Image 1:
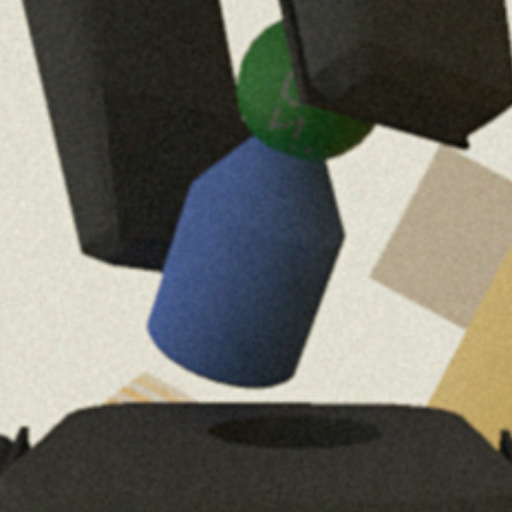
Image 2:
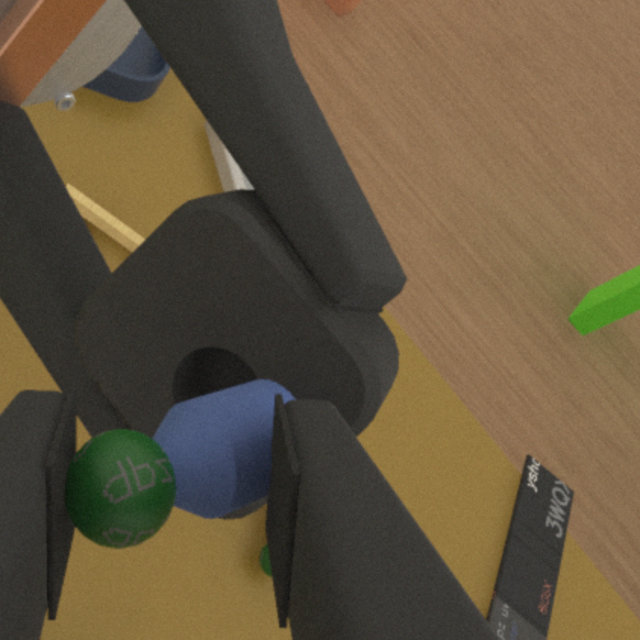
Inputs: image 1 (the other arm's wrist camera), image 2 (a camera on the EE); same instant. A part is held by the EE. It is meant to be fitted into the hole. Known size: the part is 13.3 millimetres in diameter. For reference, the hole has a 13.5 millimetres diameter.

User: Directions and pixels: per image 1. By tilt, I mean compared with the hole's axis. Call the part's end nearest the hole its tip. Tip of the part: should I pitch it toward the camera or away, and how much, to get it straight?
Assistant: Toward, 18°

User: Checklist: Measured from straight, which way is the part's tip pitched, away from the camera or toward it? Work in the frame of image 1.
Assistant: The tip is pitched 18° away from the camera.

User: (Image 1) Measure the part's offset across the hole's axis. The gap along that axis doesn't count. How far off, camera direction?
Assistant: 8 mm too far from the camera.

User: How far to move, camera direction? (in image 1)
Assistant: 8 mm toward the camera.

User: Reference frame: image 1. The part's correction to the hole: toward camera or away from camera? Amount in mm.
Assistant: Toward camera, 8 mm.

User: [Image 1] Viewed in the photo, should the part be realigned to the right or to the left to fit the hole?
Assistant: Right

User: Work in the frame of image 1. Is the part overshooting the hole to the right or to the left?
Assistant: left

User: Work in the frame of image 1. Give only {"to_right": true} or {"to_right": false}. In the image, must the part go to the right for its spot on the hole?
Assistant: {"to_right": true}

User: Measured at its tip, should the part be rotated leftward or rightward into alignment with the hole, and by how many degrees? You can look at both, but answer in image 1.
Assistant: Rightward, 18°

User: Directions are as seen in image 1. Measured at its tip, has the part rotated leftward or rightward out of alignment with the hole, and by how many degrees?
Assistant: Leftward, 18°
